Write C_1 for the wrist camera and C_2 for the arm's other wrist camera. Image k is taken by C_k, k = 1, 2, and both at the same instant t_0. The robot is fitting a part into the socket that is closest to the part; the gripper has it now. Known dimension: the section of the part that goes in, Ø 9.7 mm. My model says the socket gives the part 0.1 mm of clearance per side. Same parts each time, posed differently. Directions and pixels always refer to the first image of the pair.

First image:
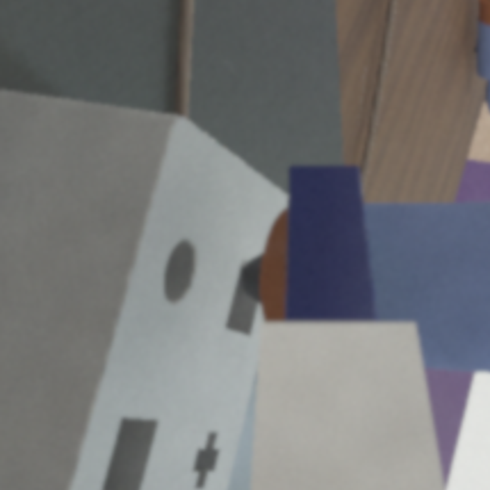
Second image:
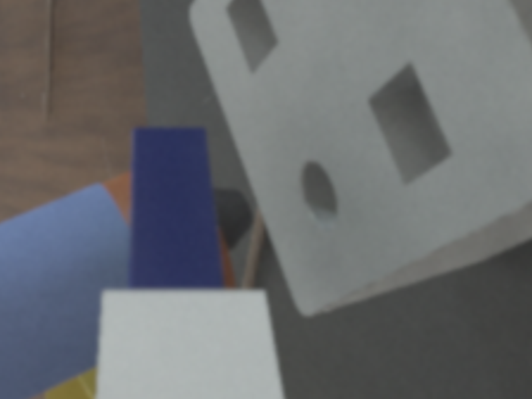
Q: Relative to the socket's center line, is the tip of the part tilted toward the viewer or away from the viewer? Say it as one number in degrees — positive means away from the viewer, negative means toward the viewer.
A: 6
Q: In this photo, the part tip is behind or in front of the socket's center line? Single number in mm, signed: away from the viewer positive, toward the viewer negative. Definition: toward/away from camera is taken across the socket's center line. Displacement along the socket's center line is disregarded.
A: 1.5
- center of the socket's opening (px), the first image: [180, 271]

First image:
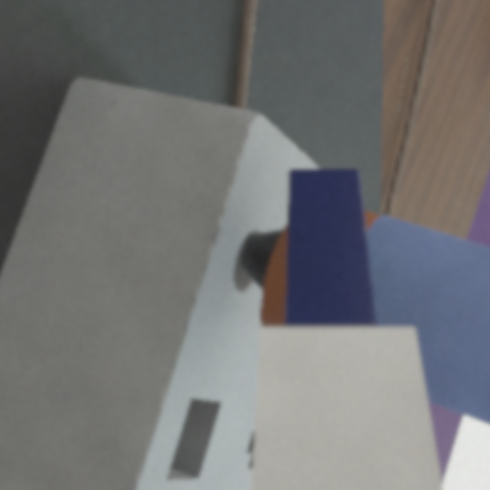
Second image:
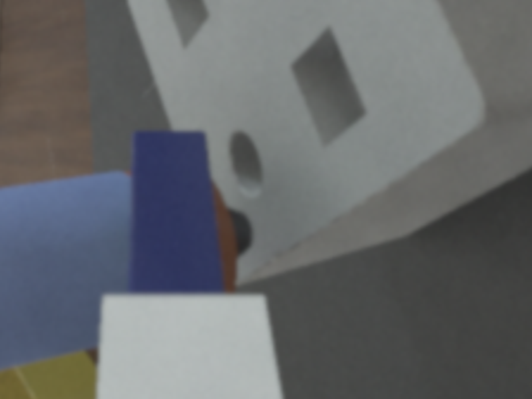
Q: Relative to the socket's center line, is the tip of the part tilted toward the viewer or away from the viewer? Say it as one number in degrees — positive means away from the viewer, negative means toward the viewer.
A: -3
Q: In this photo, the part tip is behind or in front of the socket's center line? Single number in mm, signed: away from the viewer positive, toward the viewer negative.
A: -9.6
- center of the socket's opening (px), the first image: [249, 261]

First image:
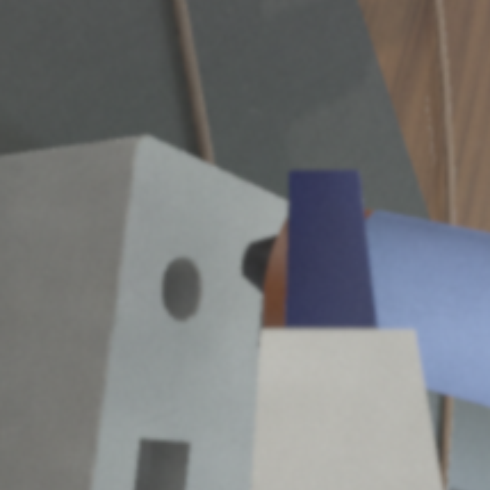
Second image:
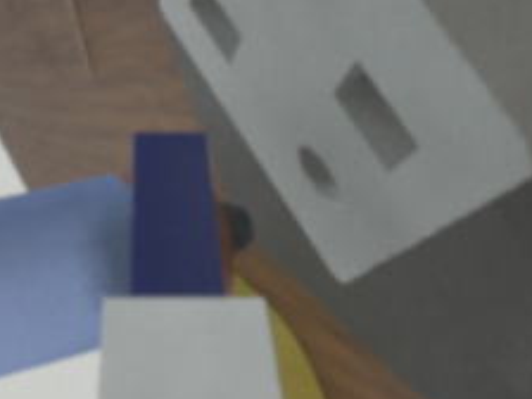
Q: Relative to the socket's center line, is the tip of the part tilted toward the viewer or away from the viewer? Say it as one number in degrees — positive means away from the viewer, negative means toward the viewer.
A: -12
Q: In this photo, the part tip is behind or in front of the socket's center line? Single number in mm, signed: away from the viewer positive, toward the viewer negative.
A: 0.7
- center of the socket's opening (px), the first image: [182, 288]

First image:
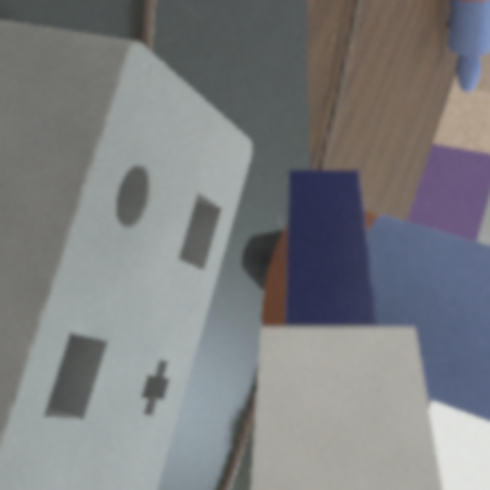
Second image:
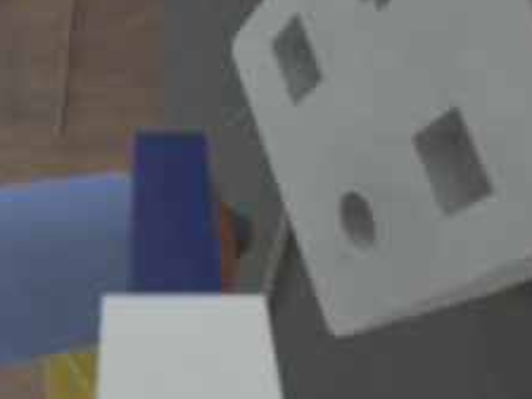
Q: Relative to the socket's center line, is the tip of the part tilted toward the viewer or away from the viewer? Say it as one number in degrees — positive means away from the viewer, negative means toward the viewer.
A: -2
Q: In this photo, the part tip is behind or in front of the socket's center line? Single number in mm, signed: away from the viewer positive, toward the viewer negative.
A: 1.5
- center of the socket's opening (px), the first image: [133, 196]
